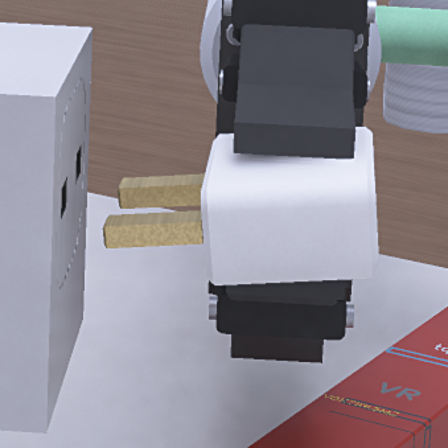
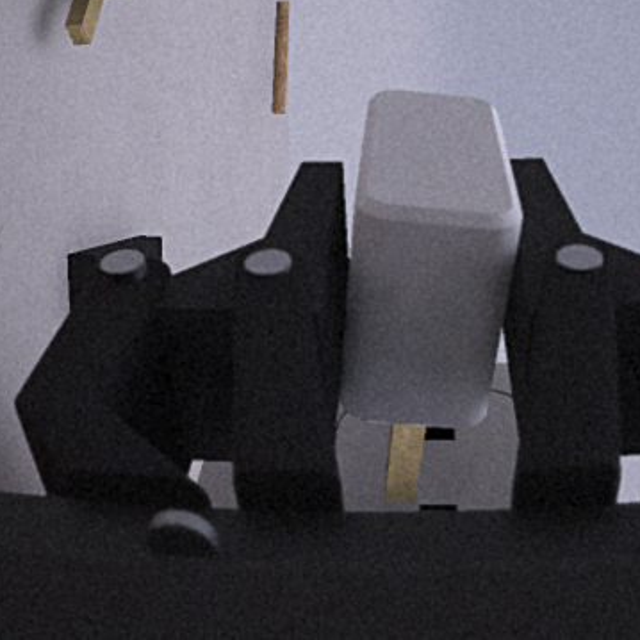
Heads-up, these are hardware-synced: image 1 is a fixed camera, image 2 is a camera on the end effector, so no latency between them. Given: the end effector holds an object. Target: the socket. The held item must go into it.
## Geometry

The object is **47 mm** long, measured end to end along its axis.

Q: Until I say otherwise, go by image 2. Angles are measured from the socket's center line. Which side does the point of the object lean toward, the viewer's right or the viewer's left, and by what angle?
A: The viewer's left, 7°
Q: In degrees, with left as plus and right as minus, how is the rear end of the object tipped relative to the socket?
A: -7°
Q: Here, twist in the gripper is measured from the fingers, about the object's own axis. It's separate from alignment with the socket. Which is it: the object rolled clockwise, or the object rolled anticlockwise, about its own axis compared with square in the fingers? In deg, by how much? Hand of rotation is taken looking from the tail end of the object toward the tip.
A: 0°
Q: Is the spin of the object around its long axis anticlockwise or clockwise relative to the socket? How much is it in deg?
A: Anticlockwise, 1°
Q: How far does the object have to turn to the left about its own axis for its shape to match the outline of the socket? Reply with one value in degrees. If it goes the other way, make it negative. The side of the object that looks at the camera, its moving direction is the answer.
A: +1
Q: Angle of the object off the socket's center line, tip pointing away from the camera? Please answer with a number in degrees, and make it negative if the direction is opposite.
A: -1
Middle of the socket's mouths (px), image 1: [71, 180]
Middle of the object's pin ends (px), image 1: [112, 212]
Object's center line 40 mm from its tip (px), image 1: [337, 200]
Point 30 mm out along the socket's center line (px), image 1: [240, 190]
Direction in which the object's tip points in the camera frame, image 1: [-0.99, 0.05, 0.09]
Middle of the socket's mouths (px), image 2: [438, 471]
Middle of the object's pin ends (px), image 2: [400, 436]
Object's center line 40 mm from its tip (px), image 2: [430, 192]
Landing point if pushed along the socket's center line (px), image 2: [401, 471]
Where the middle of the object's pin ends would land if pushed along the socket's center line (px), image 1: [70, 209]
